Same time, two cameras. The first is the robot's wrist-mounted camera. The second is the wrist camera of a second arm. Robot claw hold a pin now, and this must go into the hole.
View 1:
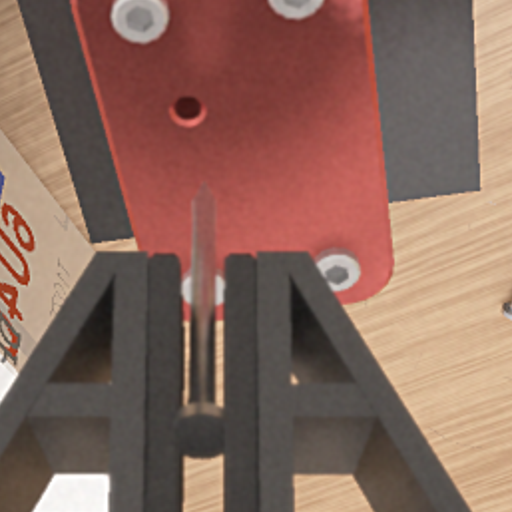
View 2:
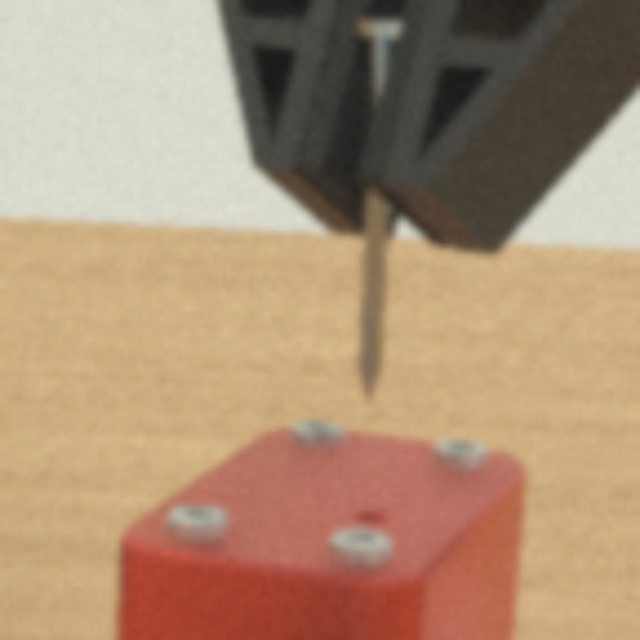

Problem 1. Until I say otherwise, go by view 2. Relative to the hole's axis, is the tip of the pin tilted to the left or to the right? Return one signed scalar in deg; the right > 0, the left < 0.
1

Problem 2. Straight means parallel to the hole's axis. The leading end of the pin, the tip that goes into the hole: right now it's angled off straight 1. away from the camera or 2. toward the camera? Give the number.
1

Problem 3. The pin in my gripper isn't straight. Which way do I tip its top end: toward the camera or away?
Away from the camera.

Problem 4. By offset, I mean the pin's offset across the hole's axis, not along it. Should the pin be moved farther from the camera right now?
No

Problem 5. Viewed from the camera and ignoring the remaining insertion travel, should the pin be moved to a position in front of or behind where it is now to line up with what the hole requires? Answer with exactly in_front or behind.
in_front
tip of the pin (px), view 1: [204, 182]
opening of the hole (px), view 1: [187, 110]
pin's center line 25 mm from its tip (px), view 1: [202, 393]
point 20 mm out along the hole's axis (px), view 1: [183, 260]
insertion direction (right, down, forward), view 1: [0.00, -0.67, 0.74]
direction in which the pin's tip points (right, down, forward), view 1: [0.00, -0.64, 0.77]
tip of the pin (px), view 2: [369, 401]
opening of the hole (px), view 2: [371, 516]
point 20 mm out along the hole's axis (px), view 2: [388, 259]
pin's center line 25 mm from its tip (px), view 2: [383, 74]
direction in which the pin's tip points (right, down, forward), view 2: [-0.02, 0.96, 0.29]
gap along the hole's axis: 9 mm
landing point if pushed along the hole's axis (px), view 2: [362, 509]
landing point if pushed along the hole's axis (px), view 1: [205, 123]
